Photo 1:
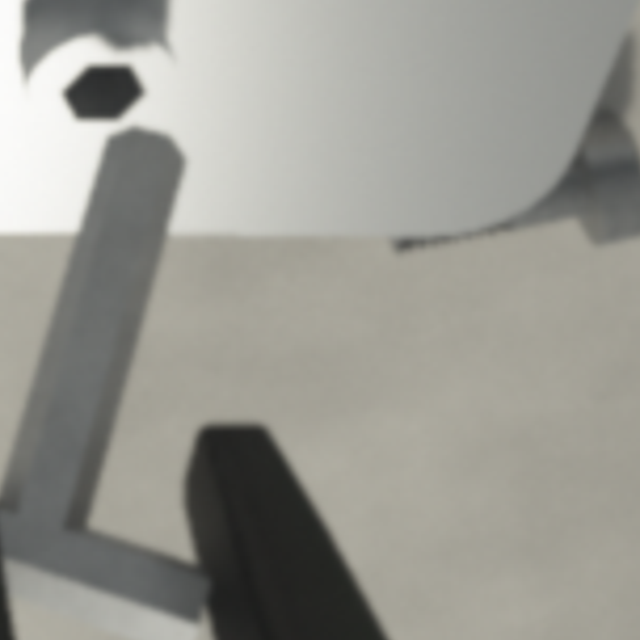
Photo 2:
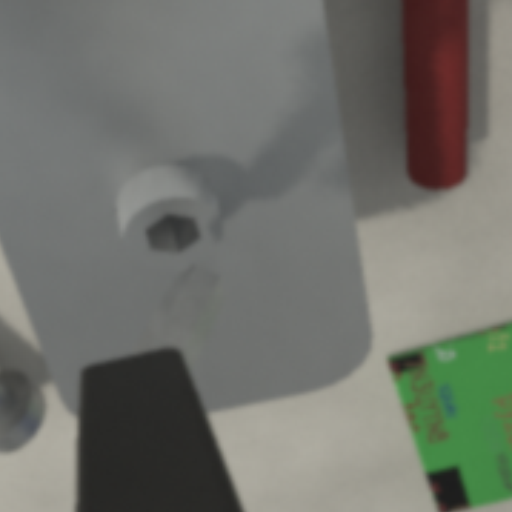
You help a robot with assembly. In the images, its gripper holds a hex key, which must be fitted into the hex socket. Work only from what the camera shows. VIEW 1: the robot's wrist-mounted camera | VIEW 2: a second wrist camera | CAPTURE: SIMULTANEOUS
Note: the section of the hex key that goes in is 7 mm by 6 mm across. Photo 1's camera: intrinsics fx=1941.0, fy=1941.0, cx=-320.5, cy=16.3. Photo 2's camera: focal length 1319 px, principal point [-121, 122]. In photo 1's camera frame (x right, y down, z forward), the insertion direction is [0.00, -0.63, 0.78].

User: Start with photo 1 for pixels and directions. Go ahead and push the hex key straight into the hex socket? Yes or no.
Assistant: No. Swing the hex key's rear end 27 deg to the right and 14 deg nearer to the camera, pivoting on its tip. Shift the hex key 2.6 mm to the left and 1.0 mm further from the camera. Then slide it straight in.
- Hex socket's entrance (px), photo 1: [103, 93]
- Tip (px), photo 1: [147, 143]
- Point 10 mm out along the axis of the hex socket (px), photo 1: [123, 172]
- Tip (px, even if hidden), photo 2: [200, 286]
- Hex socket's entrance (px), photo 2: [173, 234]
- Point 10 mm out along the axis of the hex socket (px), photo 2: [186, 288]
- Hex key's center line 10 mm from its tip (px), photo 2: [180, 325]
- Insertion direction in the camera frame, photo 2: [0.00, -0.63, 0.78]
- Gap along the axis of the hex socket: 8.3 mm
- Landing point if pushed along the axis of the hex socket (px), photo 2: [189, 241]
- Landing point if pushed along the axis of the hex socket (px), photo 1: [130, 77]
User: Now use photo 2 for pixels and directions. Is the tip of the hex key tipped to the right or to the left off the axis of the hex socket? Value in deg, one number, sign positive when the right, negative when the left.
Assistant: 21
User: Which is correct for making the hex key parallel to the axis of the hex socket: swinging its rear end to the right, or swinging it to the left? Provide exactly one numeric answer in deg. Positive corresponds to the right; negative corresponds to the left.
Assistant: 21
